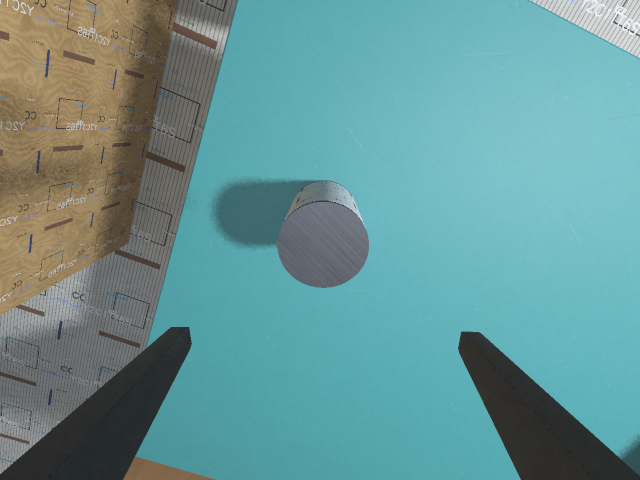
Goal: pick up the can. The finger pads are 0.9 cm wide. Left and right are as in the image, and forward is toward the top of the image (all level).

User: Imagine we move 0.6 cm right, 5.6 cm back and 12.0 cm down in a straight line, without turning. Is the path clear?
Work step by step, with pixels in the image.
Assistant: Path of the gripper's tip: (324, 338) to (332, 301)
Height above the table: 25.1 cm to 13.1 cm
Nothing is in the way.
Answer: Yes.
